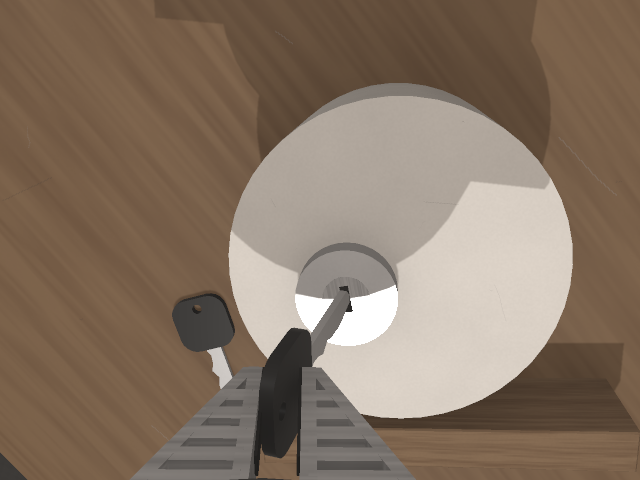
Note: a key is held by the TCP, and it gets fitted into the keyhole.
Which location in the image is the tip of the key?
(346,298)
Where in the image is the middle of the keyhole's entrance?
(346,299)
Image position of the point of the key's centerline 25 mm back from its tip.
(317,343)
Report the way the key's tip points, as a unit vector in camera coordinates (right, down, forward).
[0.31, -0.35, 0.88]
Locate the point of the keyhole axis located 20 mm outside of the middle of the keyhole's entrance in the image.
(340,330)
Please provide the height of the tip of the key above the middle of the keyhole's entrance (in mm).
1.8
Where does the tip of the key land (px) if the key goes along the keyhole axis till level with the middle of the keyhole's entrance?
(346,295)
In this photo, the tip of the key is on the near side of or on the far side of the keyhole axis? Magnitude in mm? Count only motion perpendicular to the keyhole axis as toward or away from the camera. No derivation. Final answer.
1.1 mm to the near side
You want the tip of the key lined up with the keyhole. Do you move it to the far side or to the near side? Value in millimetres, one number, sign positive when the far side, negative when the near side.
1.1
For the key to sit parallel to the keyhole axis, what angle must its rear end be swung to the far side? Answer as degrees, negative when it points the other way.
-6
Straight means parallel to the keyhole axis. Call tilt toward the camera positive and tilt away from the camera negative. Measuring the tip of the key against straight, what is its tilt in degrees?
+6°
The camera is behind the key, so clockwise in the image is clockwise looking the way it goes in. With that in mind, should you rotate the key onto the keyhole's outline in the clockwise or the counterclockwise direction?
Rotate it in the counterclockwise direction.
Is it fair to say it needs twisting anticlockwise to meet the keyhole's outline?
Yes
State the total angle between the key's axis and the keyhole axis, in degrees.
12
